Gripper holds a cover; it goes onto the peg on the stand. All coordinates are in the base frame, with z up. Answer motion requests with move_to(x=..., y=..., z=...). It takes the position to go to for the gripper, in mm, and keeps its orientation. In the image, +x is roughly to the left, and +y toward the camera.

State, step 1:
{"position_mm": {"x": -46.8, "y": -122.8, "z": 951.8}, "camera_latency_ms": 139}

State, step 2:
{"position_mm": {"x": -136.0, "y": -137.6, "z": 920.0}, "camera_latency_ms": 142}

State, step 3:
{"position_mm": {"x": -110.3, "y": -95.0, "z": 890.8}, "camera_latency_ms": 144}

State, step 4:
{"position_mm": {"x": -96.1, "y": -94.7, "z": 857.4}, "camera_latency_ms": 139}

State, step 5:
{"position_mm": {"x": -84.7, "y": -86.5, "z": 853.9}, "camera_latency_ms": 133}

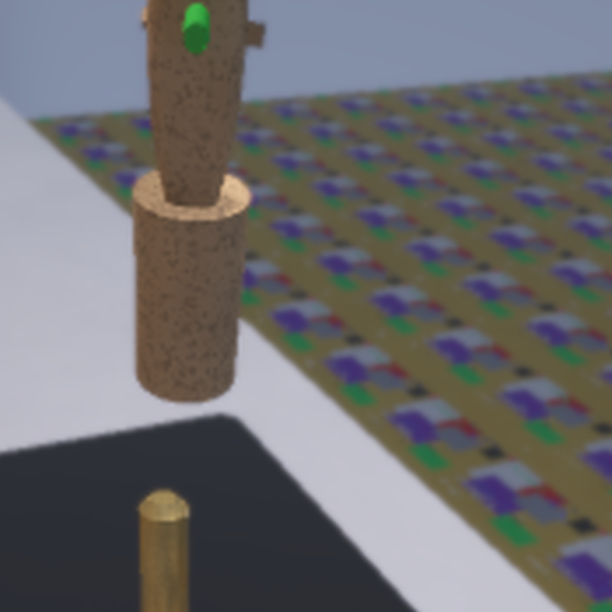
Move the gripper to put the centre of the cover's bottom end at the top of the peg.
move_to(x=-82.8, y=-74.9, z=843.9)

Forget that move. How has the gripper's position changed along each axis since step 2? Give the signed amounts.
{"x": 51.3, "y": 51.1, "z": -66.1}
